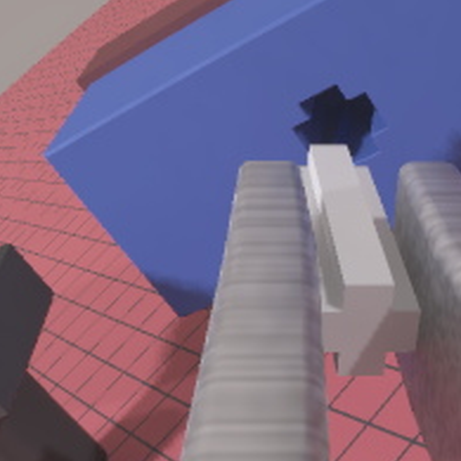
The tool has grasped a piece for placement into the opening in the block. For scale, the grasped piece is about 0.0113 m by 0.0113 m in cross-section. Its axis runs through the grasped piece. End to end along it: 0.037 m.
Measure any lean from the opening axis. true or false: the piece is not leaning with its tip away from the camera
false

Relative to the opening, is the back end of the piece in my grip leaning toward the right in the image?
Yes

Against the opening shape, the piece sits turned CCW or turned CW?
CW

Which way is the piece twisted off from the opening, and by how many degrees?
Clockwise, 35°

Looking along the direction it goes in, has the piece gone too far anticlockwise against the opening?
No
